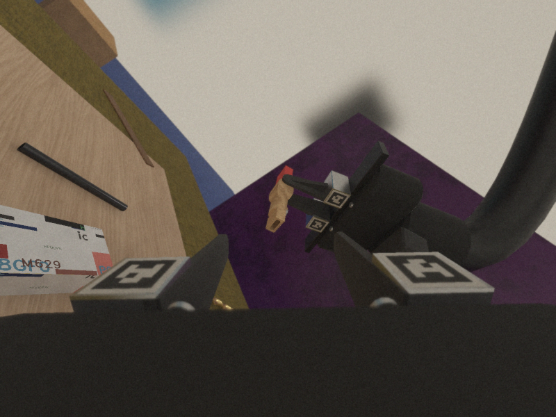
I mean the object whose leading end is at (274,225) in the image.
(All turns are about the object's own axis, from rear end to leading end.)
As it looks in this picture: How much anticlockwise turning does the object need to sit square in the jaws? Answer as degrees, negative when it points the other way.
10
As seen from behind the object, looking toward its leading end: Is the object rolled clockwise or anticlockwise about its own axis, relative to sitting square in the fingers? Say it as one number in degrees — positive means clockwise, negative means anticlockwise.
-10
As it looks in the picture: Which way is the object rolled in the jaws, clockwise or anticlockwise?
clockwise
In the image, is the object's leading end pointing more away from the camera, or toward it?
toward
